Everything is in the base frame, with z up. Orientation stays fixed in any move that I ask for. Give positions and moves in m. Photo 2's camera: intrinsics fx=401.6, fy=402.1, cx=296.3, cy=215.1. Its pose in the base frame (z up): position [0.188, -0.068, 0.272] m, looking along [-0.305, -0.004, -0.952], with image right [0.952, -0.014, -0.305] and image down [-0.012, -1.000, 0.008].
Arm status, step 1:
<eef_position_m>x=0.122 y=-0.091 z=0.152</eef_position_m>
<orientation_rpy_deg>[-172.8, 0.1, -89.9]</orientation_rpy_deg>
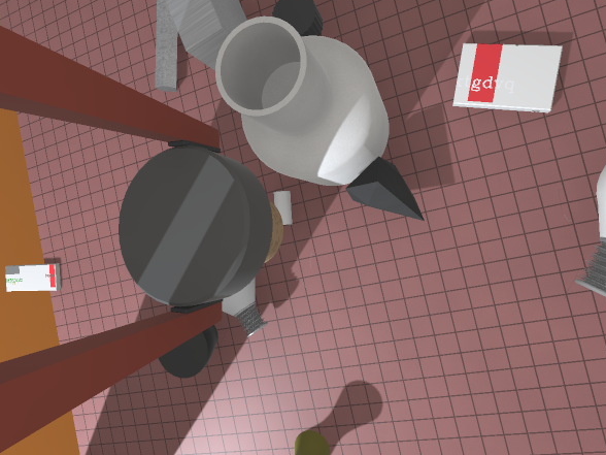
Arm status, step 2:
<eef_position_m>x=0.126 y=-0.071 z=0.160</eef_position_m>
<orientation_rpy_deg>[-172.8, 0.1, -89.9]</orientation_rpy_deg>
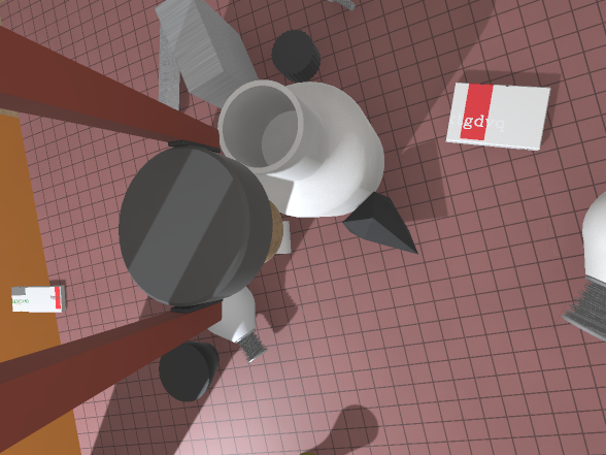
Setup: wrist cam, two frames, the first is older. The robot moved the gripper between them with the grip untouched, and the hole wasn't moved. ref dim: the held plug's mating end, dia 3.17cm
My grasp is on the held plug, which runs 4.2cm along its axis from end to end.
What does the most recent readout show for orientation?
[-172.8, 0.1, -89.9]

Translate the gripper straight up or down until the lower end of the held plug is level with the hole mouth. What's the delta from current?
x=0.000 y=0.000 z=-0.010

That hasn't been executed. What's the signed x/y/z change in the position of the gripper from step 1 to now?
x=0.004 y=0.020 z=0.008
